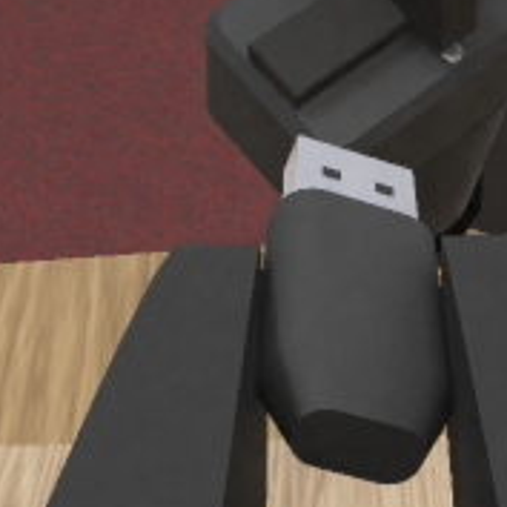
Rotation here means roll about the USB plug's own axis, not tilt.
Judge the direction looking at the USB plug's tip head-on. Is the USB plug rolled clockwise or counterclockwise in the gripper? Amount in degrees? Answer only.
counterclockwise, 22°
